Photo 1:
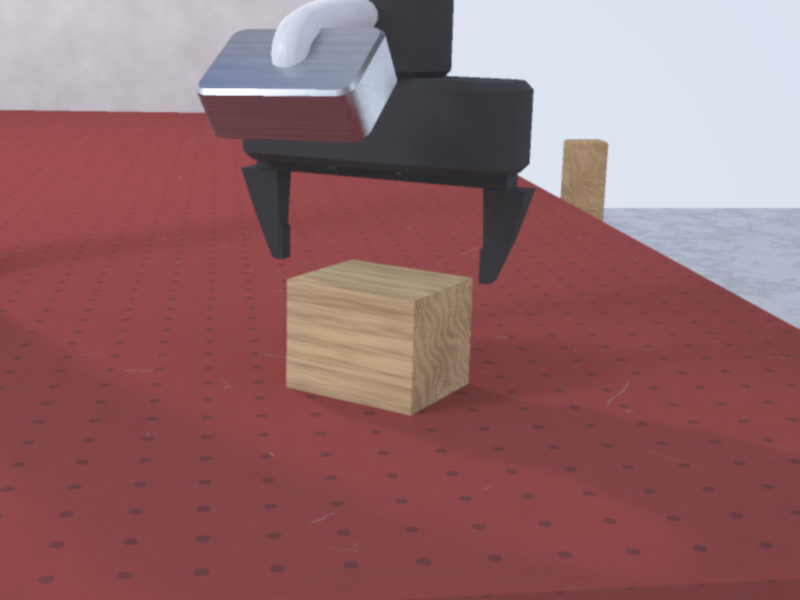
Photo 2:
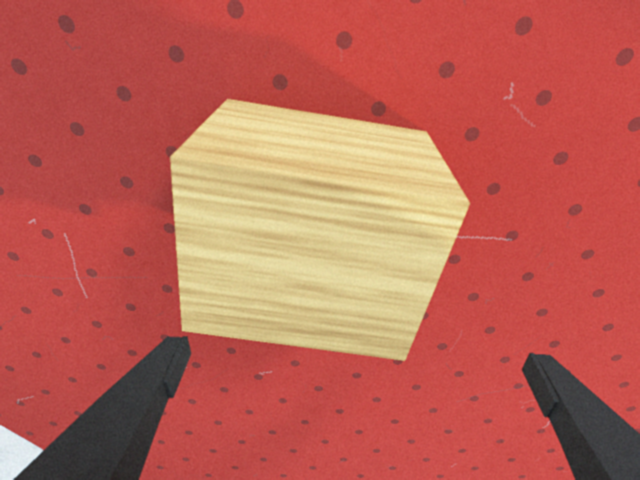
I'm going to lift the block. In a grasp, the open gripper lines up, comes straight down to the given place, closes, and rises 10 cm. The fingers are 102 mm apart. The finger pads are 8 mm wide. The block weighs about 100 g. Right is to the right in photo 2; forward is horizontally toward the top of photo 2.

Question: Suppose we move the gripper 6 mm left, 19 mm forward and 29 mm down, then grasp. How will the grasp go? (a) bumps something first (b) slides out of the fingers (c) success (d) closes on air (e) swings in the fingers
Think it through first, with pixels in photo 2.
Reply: Open fingertips: (188, 239) and (487, 252)
Their height above the table: 17 mm
Way in: clear.
The fingers overlap it by 33 mm from their tips.
Width at the pads: 65 mm
Once gripped, the pads press on it head-on.
Weight: about 100 g
Center of mass: (312, 224), 13 mm horizontally from the middle of where it's gripped
The pads can hold that.
Answer: c
